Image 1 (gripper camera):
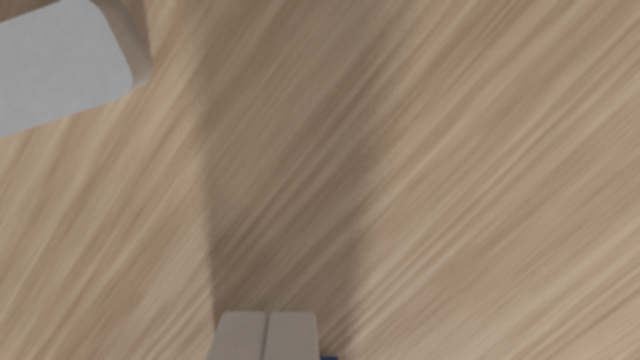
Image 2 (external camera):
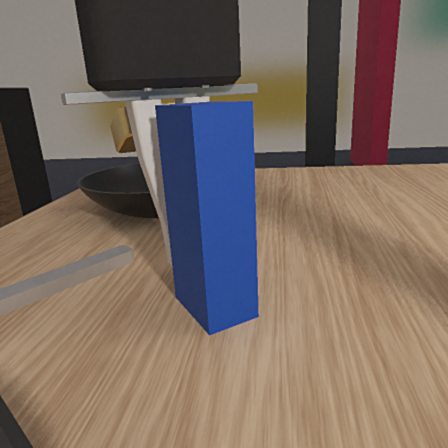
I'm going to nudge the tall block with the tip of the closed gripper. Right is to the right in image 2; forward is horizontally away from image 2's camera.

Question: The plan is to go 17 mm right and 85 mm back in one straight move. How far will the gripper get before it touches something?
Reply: About 13 mm
